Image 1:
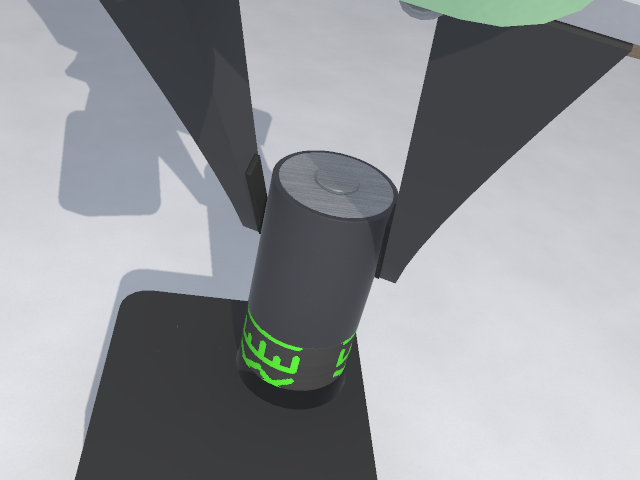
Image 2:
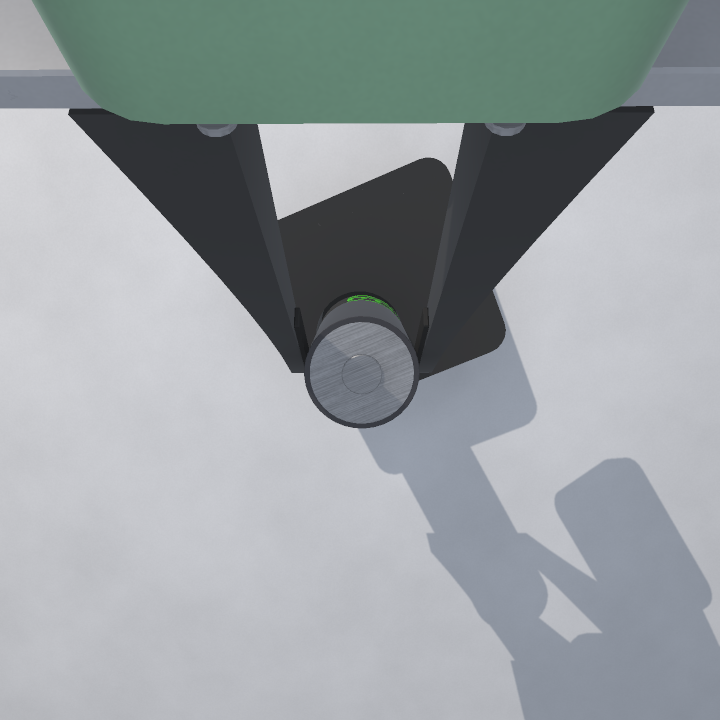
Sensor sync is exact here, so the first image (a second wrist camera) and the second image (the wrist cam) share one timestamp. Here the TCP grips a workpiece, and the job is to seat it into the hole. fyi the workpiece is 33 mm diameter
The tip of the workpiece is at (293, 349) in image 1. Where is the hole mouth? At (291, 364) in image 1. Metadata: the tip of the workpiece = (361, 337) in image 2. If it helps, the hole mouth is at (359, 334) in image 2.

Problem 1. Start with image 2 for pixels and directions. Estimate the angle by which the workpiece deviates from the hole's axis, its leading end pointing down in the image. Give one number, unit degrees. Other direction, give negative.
0.0
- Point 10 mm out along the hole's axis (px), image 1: (297, 342)
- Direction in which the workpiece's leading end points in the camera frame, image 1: [-0.20, 0.79, 0.58]
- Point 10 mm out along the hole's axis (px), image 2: (359, 338)
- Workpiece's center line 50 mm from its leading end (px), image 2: (361, 365)
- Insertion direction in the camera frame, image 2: [0.00, -0.21, 0.98]
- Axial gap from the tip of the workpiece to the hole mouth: 7 mm
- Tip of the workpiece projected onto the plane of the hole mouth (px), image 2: (361, 334)
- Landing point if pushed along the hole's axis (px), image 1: (289, 363)
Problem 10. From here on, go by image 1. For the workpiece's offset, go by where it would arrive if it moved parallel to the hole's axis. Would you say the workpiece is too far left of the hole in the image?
Yes
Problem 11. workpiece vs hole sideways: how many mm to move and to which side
1 mm, right
